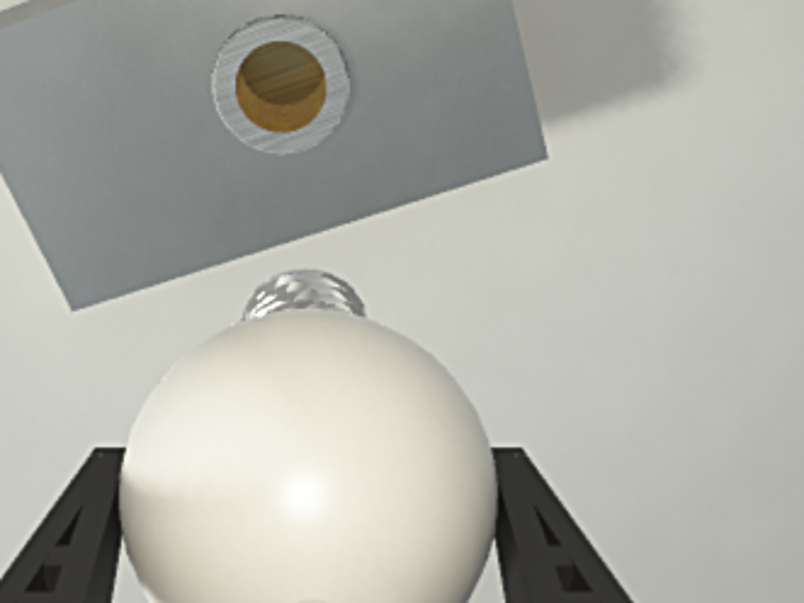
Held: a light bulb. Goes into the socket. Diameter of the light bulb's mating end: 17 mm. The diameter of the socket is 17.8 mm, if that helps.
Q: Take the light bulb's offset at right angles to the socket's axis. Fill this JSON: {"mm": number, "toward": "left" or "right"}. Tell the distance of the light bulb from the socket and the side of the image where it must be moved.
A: {"mm": 4.9, "toward": "left"}
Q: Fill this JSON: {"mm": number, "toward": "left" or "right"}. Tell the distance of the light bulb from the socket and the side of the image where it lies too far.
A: {"mm": 4.9, "toward": "right"}
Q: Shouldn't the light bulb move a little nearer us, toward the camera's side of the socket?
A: Yes
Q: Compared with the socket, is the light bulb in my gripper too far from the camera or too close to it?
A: It's too far from the camera.
